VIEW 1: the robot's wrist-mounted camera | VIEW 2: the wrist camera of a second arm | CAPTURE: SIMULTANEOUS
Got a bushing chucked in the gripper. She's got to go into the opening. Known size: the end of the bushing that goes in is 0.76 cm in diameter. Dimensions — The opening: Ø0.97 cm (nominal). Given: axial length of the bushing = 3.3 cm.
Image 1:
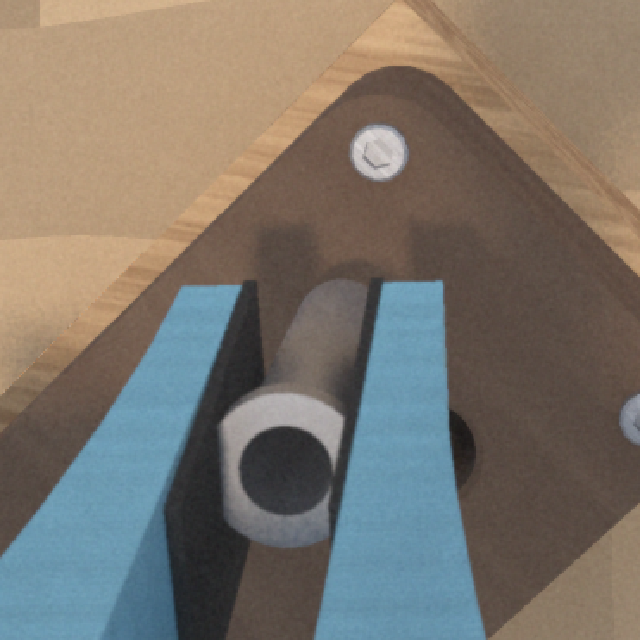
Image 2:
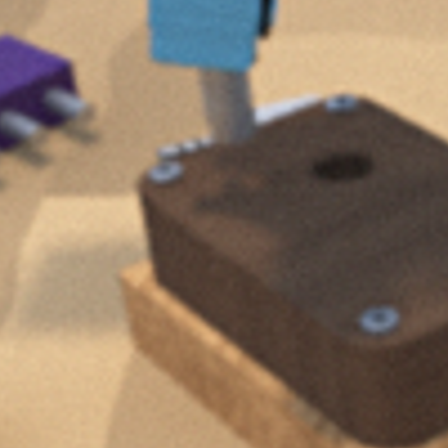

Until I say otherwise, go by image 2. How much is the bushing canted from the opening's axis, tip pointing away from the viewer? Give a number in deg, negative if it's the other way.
-2

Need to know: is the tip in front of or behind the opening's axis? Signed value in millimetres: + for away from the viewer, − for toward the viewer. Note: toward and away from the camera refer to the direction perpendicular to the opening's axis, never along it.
-1.4

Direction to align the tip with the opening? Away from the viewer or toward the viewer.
away
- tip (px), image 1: (342, 323)
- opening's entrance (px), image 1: (422, 454)
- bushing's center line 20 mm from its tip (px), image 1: (312, 402)
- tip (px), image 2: (233, 133)
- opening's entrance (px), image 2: (342, 165)
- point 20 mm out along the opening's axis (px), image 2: (328, 50)
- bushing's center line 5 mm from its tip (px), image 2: (228, 103)
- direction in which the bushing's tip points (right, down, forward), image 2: [0.09, 0.75, 0.65]
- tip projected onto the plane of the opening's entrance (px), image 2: (241, 184)
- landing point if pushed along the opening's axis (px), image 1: (356, 293)
